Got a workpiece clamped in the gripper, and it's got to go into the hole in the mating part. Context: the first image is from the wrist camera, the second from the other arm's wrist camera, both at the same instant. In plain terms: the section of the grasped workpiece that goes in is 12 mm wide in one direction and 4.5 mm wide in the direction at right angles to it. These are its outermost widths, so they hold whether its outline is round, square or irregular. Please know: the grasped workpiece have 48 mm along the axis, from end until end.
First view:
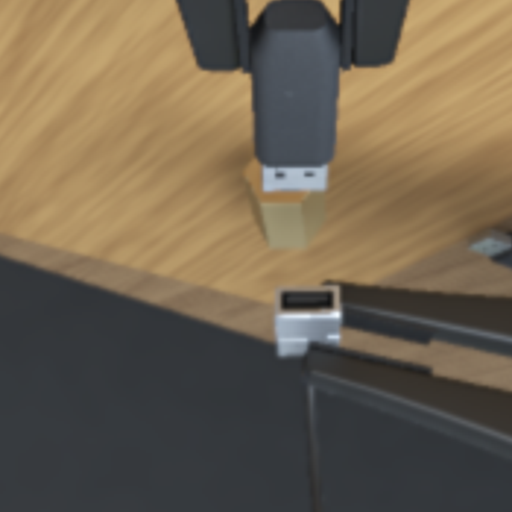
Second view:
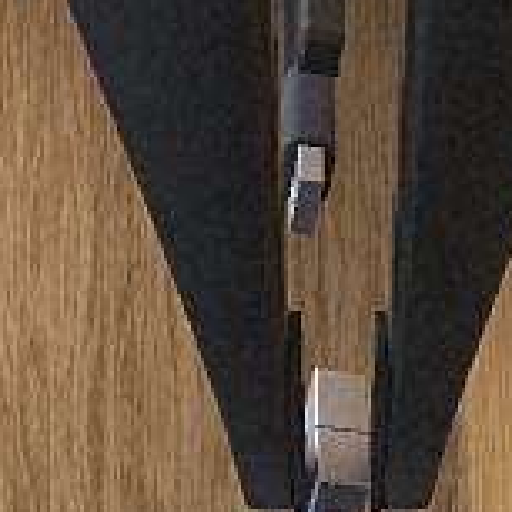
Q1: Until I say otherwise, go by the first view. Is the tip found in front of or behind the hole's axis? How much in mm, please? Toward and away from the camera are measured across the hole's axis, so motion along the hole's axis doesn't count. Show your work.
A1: The first view: tip at (294, 180), hole at (307, 300)
The second view: tip at (305, 208), hole at (330, 410)
Let g be the gap along the axis, d the offset away from the first view's camera, and s the offset to the right in the first view
s ≈ -2.0 mm
In the first view it looks 22.4 mm out along the axis: 0.42 g + 0.91 d + 0.01 s = 22.4
In the second view it looks 37.6 mm out along the axis: 0.64 g - 0.17 d + 0.75 s = 37.6
Solving: g = 60.3 mm, d = -3.2 mm
Final answer: In front, 3.2 mm

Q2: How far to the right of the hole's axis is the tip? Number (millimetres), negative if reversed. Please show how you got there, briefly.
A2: Tip at (294, 180), hole at (307, 300)
Gap along the axis ≈ 60.1 mm
Pushed straight in, it lands at (299, 311)
Its miss has a component of 8.6 px to the left
Scale that way ≈ 4.23 px/mm
Offset = 8.6 / 4.23 = 2.0 mm
Final answer: -2.0

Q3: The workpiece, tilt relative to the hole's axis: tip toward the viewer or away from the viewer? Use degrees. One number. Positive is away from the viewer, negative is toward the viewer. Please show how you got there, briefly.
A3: If it were straight, the workpiece would be seen about 31° from end-on
It's seen about 32° from end-on
Its back end leans 32 - 31 = 1° away from the viewer, so its tip points toward the viewer
Final answer: -1
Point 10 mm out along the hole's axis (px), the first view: (306, 282)
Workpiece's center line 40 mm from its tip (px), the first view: (295, 48)
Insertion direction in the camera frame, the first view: [0.01, 0.56, 0.83]
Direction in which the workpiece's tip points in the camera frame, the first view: [-0.01, 0.58, 0.82]
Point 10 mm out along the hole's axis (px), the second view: (329, 369)
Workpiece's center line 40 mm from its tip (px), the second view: (307, 102)
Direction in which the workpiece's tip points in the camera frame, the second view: [0.01, 0.74, -0.68]
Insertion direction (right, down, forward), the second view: [0.03, 0.72, -0.69]
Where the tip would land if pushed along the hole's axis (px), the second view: (310, 418)

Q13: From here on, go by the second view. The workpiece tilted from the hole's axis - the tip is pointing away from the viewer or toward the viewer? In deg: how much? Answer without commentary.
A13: Away, 1°

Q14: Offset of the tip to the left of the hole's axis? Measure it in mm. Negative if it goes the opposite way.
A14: +3.1
